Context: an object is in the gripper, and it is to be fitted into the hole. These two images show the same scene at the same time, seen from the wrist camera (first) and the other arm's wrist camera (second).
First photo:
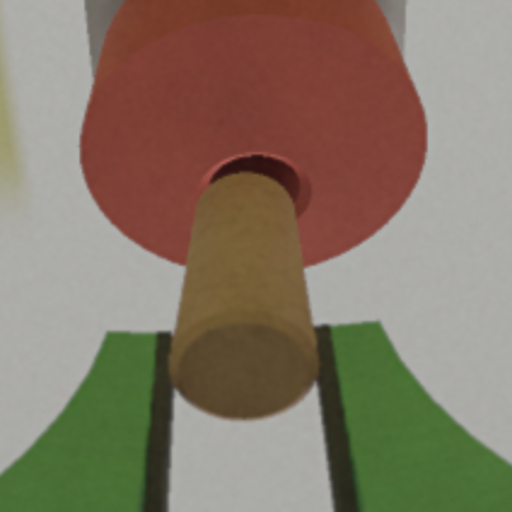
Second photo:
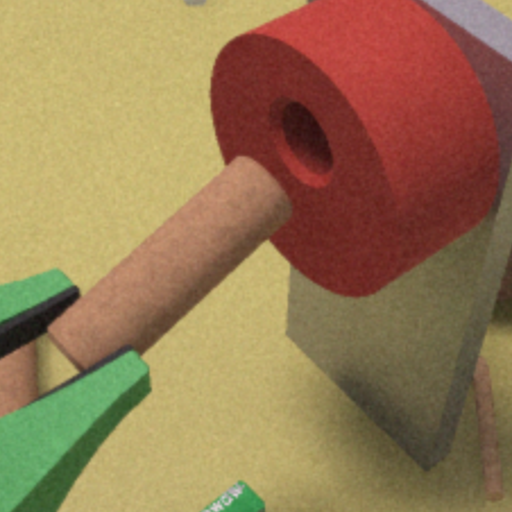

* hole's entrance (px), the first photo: x=254, y=195
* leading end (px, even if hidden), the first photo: x=245, y=214
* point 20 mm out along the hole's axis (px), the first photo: x=260, y=272
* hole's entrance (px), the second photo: x=300, y=142
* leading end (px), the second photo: x=268, y=183
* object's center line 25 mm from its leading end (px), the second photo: x=175, y=268
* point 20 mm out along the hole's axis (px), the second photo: x=220, y=185
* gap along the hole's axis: 10 mm
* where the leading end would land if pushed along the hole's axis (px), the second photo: x=305, y=162
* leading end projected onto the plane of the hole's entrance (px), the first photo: x=243, y=178
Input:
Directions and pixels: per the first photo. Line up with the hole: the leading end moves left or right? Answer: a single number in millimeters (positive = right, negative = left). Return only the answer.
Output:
+2
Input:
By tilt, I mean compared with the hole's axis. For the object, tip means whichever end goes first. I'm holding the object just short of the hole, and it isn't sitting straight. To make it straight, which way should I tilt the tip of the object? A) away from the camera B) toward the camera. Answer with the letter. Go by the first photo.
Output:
B
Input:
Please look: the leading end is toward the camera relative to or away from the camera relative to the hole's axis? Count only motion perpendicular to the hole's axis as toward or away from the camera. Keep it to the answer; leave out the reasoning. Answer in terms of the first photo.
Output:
toward
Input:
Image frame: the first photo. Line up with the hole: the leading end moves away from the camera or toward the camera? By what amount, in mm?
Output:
4 mm away
